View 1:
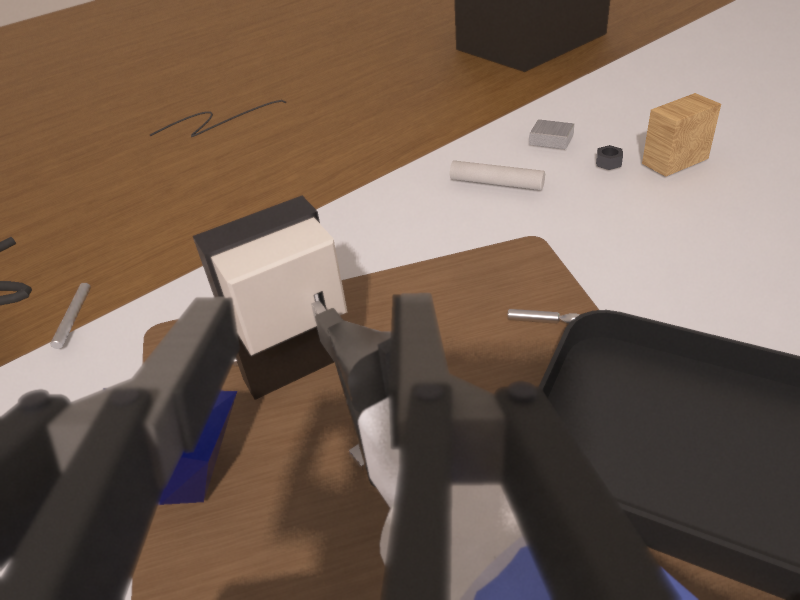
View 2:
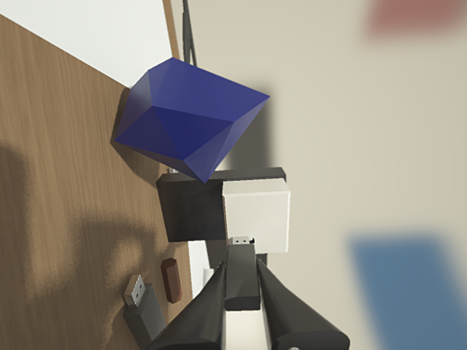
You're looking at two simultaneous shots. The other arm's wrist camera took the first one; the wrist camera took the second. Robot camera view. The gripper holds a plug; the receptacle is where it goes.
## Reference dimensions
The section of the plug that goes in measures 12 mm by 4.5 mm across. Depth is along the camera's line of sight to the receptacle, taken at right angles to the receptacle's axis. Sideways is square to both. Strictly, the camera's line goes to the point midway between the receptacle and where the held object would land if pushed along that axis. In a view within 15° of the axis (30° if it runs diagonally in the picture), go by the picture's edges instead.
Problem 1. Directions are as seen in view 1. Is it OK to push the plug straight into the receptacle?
Not yet. Move the plug 3.8 mm right and 2.8 mm closer to the camera. Then guide it straight in.
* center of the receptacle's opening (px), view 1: (320, 302)
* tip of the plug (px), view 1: (316, 310)
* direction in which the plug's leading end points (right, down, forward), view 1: [-0.49, -0.54, 0.68]
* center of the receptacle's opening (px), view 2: (246, 241)
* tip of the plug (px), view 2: (240, 238)
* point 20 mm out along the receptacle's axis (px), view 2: (247, 260)
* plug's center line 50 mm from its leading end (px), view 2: (242, 297)
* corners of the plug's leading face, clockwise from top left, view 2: (232, 236), (248, 236), (249, 241), (233, 241)
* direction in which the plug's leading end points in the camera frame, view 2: [0.01, -0.36, 0.93]
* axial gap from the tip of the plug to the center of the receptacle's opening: 0.3 mm
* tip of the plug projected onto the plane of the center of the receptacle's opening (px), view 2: (240, 238)
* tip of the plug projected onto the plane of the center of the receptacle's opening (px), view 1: (316, 310)
